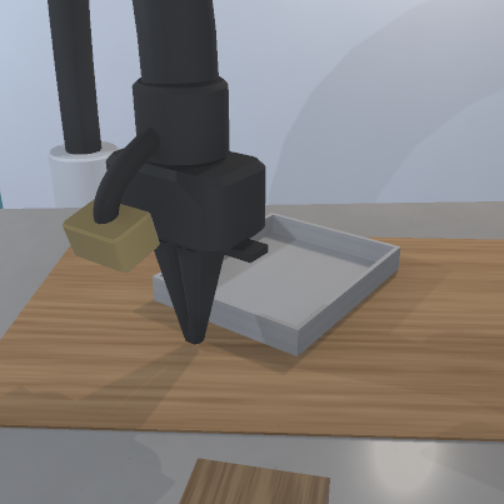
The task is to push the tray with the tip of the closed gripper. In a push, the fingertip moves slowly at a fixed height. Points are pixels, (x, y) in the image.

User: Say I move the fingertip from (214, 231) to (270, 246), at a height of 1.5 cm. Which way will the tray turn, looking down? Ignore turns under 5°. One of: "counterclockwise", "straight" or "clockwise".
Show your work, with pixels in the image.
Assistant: In the image, it goes mostly right.
The center of mass is at (282, 277). Projected to the push's height, it's at (282, 268).
The push's line passes above the center of mass.
Pushing right, above the center of mass, turns it clockwise.
Answer: clockwise
